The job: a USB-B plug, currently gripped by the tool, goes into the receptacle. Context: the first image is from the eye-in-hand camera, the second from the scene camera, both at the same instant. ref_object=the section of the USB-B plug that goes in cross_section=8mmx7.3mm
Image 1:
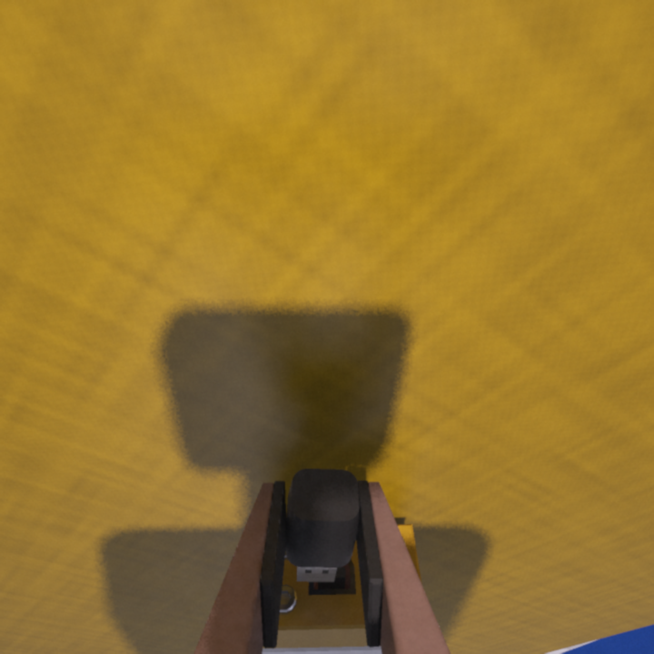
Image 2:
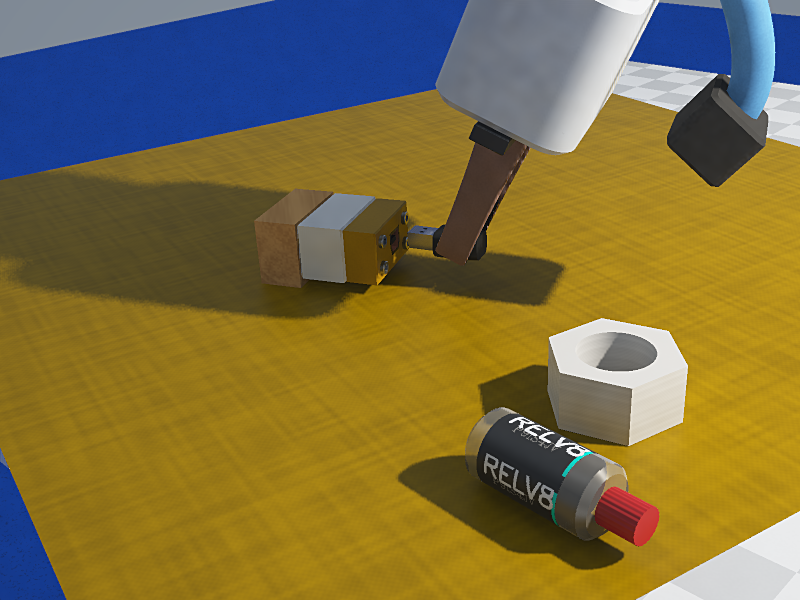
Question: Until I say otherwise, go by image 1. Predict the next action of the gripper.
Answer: Tilt the USB-B plug's rear end 3.8 degrees left, pivoting on its tip. Shift the USB-B plug 3.7 mm right and 0.8 mm away from the camera. Then push it straight in.
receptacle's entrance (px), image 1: (331, 571)
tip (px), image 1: (315, 564)
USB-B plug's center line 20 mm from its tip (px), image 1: (321, 522)
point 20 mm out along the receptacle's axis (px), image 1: (333, 531)
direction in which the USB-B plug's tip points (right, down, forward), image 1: [-0.07, 0.75, 0.66]
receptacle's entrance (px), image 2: (394, 240)
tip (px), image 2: (411, 236)
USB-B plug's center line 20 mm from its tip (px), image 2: (456, 242)
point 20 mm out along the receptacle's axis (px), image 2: (441, 245)
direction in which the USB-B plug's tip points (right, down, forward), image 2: [-0.91, -0.14, 0.39]
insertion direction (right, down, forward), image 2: [-0.94, -0.11, 0.33]
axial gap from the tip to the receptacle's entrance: 5.8 mm
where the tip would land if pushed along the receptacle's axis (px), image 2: (397, 235)
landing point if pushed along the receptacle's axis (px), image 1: (315, 574)
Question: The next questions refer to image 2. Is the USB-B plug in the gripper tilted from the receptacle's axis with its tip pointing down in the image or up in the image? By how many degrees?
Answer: 1.4 degrees up
